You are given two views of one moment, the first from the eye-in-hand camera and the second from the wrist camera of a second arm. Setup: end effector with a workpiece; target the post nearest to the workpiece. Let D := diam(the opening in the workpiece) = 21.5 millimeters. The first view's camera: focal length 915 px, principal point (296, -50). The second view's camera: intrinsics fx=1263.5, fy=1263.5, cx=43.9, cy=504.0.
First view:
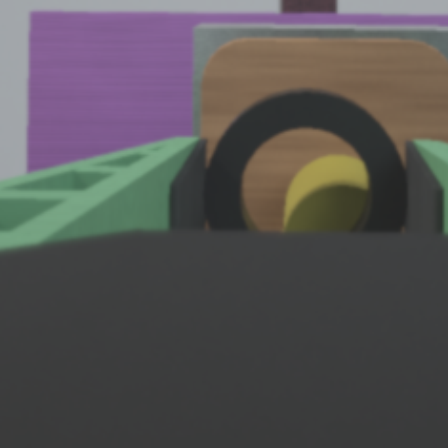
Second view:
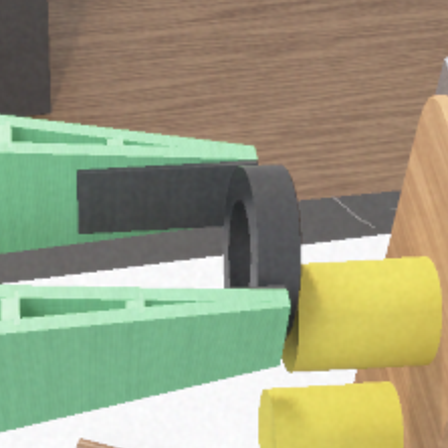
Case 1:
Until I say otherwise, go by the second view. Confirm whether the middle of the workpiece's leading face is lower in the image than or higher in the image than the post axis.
higher

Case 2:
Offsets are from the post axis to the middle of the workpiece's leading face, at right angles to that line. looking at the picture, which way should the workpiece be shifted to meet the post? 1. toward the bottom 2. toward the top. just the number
1

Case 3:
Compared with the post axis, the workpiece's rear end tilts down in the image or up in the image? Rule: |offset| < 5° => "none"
none

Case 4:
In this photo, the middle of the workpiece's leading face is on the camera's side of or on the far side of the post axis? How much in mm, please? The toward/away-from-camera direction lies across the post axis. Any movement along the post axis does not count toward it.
camera's side, 3 mm

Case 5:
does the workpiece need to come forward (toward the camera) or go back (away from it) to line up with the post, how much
back, 3 mm

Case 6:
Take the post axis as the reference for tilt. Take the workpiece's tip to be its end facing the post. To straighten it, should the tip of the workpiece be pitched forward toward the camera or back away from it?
The tip should be pitched forward toward the camera.

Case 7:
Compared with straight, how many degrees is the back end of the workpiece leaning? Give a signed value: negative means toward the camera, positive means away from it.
-2.0°

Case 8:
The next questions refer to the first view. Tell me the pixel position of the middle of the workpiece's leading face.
(305, 185)

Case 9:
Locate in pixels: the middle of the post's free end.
(343, 246)

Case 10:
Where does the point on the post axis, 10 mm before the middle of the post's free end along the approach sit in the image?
(345, 264)

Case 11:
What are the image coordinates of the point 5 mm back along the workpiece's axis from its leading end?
(305, 191)

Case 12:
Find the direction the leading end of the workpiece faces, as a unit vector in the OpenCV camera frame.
[-0.01, 0.06, 1.00]

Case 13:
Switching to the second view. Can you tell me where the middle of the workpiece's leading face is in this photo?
(280, 254)

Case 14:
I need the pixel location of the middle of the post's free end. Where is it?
(287, 318)

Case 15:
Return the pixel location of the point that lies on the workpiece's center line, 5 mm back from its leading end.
(254, 255)

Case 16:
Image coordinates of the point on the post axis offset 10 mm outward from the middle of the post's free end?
(236, 321)

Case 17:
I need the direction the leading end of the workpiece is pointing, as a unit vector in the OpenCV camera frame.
[1.00, -0.05, 0.04]

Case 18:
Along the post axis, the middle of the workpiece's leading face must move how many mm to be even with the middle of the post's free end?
2 mm

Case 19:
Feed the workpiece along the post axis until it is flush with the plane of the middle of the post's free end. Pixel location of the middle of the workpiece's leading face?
(289, 254)

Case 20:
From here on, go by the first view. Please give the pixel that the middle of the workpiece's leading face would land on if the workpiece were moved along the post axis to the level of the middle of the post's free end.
(305, 183)
